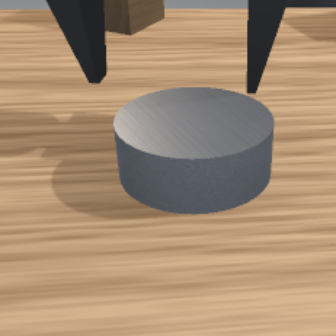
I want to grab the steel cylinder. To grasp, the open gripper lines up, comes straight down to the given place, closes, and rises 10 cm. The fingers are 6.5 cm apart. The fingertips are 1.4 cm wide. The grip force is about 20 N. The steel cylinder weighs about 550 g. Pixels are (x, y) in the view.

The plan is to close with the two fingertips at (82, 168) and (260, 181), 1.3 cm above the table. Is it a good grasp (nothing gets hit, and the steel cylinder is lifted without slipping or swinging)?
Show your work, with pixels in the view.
Way in: clear.
The fingers overlap it by 1.0 cm from their tips.
They meet a corner or a slope.
That's too steep for friction to hold.
Answer: No.
